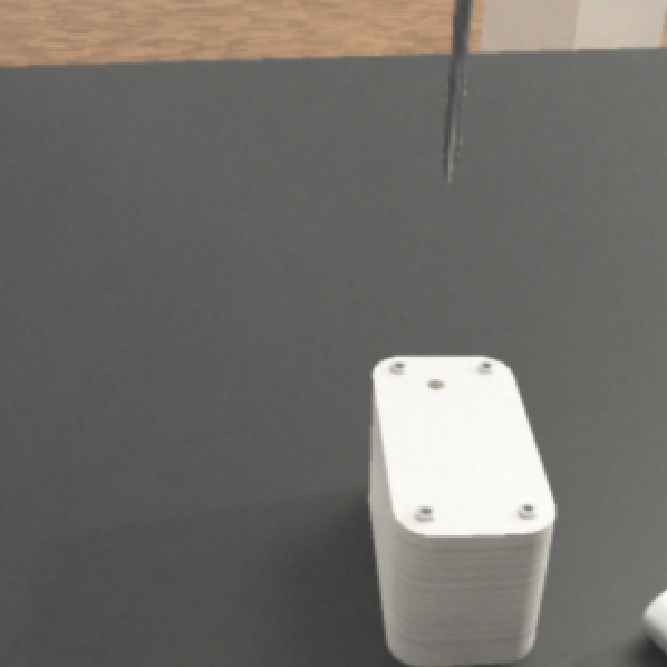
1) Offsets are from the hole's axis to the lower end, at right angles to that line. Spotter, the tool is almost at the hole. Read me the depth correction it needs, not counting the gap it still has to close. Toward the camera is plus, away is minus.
+11 mm
